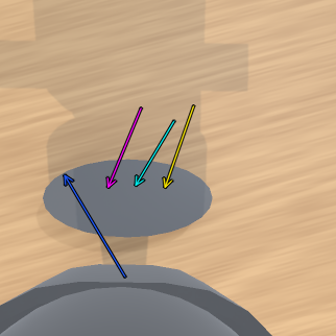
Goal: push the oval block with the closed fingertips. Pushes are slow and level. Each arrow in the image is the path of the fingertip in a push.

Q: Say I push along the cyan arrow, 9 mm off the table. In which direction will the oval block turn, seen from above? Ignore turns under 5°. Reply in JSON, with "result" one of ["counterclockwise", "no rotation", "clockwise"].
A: {"result": "no rotation"}
